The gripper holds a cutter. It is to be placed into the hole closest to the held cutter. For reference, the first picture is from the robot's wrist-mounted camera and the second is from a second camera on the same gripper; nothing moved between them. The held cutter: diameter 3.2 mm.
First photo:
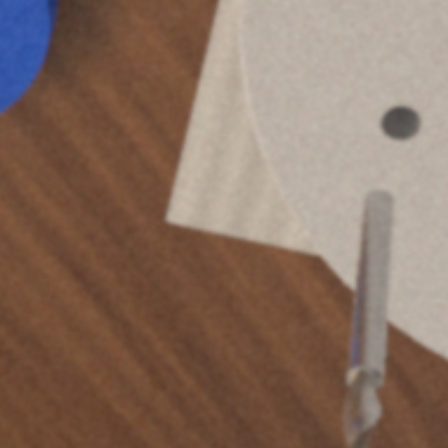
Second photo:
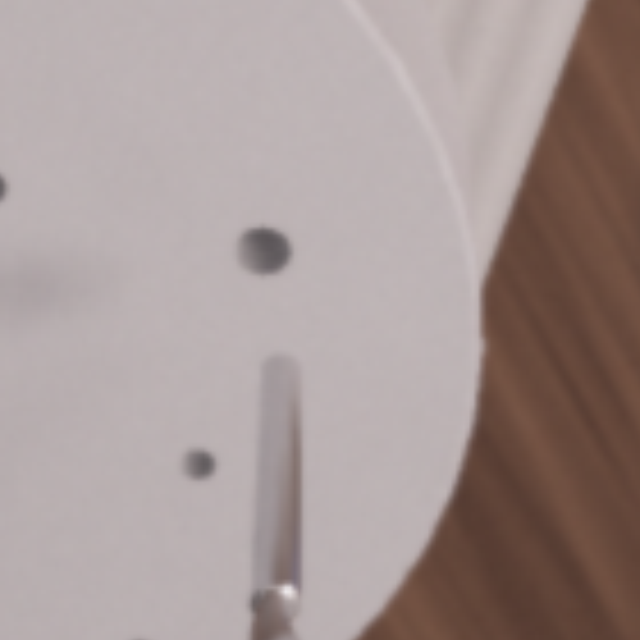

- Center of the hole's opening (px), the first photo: (400, 123)
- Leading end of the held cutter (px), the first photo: (379, 199)
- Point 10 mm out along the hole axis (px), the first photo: (400, 174)
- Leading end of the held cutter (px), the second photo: (281, 369)
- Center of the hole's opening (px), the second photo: (262, 251)
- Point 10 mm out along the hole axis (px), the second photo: (256, 325)
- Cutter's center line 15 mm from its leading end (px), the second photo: (278, 501)
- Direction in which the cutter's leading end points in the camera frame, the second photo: [-0.05, -0.40, 0.91]
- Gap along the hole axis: 15.0 mm
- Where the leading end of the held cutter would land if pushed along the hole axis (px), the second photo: (289, 254)
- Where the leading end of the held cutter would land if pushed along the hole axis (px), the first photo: (382, 121)

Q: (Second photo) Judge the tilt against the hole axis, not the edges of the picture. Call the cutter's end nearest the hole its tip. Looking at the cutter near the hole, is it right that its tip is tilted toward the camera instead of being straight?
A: No

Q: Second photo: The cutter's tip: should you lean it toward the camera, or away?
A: toward

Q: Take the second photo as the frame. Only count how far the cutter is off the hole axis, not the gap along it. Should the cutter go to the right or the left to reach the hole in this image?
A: The left

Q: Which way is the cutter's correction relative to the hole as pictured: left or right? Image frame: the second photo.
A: Left

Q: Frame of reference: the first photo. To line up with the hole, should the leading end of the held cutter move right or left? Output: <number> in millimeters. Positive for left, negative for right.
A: -2.1

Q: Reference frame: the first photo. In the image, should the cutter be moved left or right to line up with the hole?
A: Right
